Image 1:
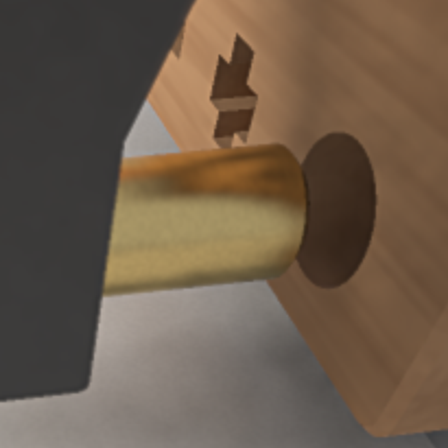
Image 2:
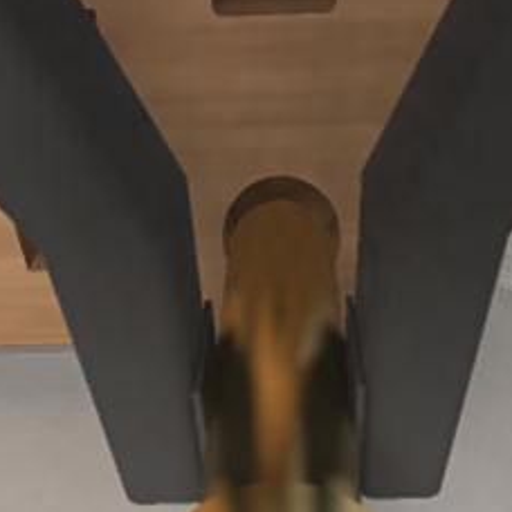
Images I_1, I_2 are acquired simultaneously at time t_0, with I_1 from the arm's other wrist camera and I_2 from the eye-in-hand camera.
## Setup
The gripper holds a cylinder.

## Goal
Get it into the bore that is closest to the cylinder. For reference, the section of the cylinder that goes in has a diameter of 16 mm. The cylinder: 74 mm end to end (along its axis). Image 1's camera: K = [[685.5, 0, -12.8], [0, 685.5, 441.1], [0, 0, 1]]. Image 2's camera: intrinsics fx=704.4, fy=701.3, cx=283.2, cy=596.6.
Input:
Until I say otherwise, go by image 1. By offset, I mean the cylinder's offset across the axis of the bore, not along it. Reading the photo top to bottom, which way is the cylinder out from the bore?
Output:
Toward the top

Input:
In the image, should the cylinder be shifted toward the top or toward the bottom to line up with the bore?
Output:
Toward the bottom
